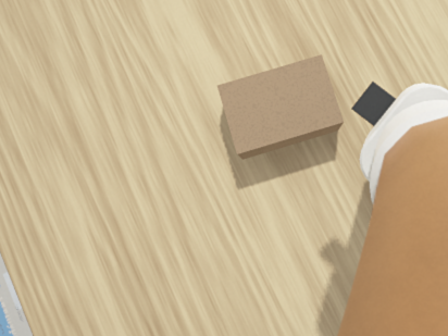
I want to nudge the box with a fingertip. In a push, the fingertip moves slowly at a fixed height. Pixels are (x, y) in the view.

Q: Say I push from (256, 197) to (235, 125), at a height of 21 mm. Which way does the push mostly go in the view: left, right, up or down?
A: up

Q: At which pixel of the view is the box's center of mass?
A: (280, 109)

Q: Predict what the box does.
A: It slides, and turns clockwise by about 30° (seen from above).
